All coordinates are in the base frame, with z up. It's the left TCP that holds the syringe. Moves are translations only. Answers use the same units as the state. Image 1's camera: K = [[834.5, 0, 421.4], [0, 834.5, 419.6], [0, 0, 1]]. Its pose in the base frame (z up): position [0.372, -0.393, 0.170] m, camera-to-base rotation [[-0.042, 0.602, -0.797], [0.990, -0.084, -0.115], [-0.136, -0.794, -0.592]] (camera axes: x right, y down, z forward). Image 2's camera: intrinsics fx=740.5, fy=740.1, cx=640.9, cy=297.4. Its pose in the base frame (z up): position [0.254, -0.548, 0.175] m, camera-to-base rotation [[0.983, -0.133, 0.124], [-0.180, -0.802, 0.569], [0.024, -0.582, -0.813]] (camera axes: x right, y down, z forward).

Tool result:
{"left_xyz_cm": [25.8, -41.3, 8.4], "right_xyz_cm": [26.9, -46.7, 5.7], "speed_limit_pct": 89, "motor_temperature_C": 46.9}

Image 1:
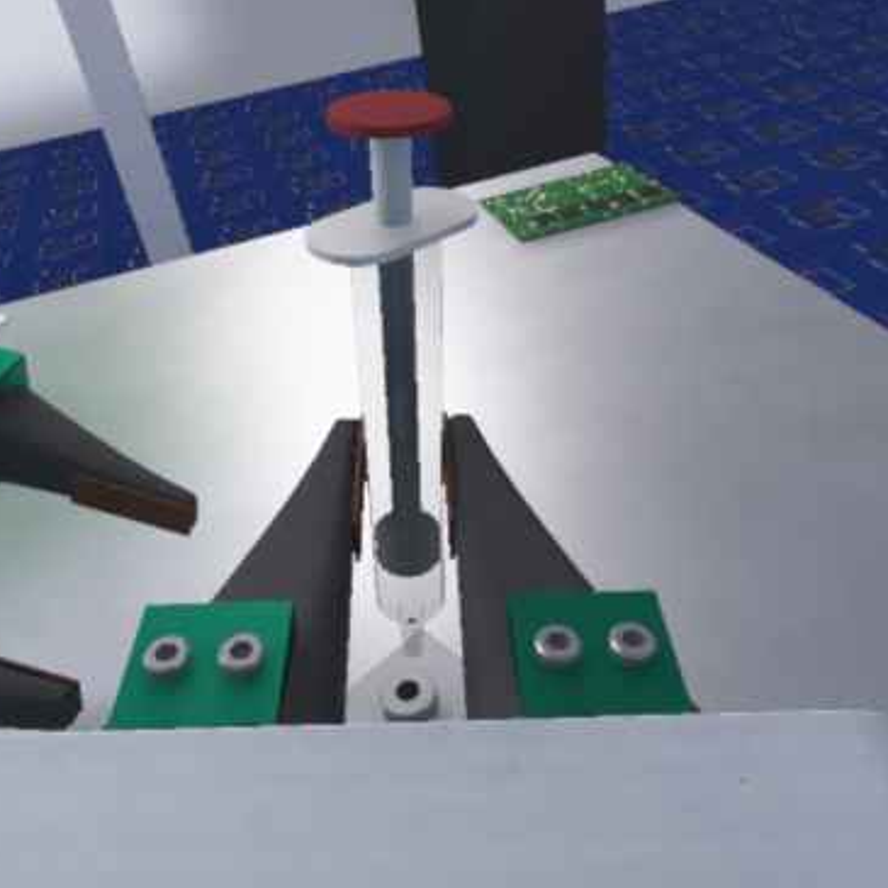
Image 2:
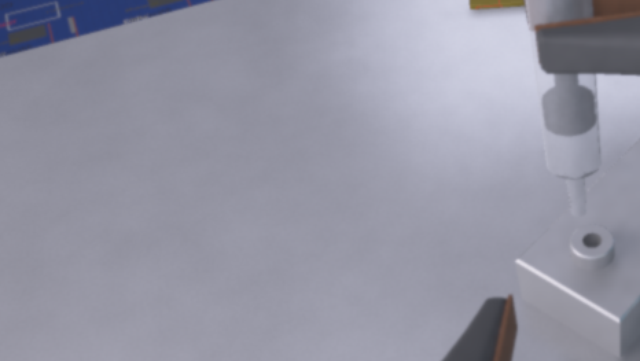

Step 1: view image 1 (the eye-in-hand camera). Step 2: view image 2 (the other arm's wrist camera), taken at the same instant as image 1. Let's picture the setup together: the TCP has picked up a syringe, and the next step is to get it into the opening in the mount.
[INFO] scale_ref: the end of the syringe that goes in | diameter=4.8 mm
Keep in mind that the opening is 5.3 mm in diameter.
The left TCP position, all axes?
[25.8, -41.3, 8.4]
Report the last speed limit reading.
89%
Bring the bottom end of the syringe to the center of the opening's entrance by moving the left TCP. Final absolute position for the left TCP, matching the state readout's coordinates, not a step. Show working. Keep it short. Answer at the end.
Now at [25.8, -41.3, 8.4]
Move by [0.3, -0.2, -0.9]
x: 25.8 + 0.3 = 26.1
y: -41.3 - 0.2 = -41.5
z: 8.4 - 0.9 = 7.5
=> [26.1, -41.5, 7.5]
